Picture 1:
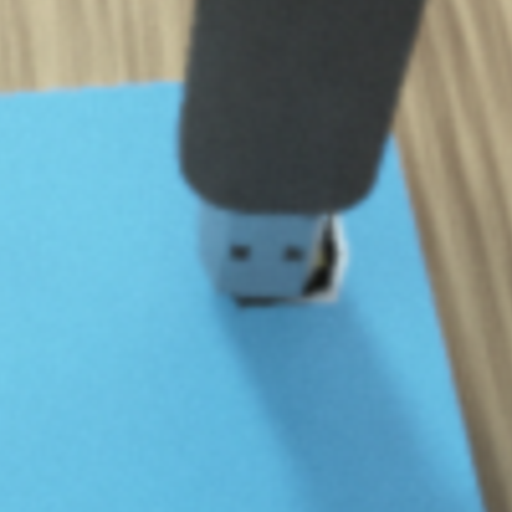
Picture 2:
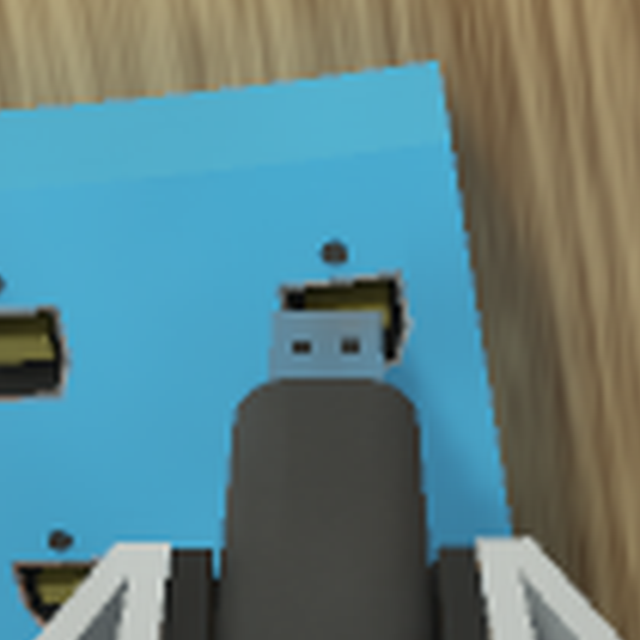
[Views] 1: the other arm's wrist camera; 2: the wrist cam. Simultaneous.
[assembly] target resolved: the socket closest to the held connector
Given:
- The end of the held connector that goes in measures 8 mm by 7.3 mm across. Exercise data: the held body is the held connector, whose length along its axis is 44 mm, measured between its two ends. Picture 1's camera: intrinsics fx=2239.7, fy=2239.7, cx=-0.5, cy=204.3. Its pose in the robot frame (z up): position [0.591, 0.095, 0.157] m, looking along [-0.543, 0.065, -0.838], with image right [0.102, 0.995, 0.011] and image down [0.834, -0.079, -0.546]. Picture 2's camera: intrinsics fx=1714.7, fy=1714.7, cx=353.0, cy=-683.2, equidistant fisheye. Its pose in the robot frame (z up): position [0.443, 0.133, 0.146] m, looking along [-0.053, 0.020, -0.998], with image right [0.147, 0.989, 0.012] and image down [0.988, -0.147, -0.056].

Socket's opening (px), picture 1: [276, 249]
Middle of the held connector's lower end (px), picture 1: [256, 252]
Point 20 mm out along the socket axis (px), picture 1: [314, 76]
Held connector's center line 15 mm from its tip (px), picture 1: [282, 124]
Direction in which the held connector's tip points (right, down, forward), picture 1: [-0.01, 0.55, 0.84]
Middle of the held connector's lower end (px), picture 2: [326, 348]
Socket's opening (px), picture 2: [347, 325]
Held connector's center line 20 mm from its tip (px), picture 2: [325, 496]
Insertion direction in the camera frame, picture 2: [-0.01, 0.06, 1.00]
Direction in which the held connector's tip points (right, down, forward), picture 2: [-0.01, 0.06, 1.00]
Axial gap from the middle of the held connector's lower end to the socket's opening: 0.15 cm
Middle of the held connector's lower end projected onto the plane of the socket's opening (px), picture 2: [326, 338]
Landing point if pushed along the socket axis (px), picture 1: [253, 264]

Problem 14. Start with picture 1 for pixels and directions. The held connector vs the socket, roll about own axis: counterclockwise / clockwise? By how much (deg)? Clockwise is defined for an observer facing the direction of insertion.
8° clockwise

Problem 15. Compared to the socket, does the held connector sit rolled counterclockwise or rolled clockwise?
Clockwise

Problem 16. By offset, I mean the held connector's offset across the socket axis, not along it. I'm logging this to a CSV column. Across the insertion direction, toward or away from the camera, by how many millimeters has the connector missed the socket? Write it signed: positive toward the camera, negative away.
1.5

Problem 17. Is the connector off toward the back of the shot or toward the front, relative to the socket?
Toward the front
